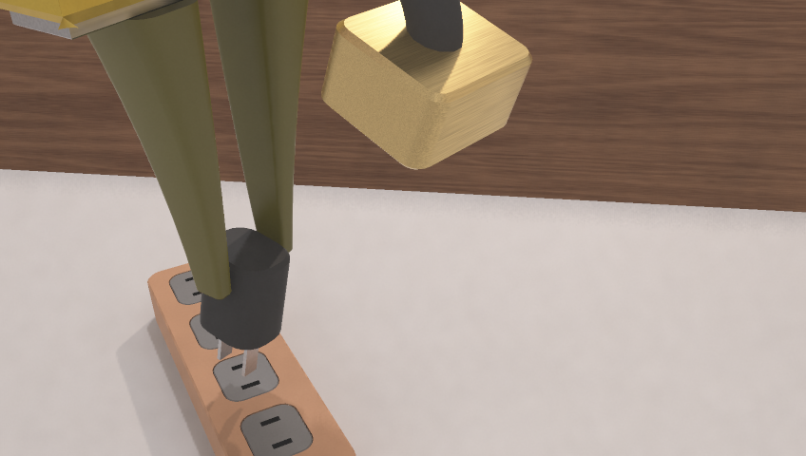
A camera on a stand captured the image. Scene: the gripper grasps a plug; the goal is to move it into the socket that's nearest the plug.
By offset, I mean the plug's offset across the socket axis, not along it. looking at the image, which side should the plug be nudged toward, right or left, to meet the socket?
right
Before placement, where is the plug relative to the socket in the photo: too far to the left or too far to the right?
It's too far to the left.
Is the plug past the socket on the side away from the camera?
No
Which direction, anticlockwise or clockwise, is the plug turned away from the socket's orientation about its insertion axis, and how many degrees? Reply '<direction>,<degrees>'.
anticlockwise,28.1
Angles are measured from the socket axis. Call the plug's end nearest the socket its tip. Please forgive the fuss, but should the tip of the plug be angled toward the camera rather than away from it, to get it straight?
Yes
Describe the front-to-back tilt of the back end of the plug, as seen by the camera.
Leaning toward the camera
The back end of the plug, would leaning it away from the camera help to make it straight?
Yes
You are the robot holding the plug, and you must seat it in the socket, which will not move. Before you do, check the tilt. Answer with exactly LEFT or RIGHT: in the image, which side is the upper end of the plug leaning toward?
RIGHT
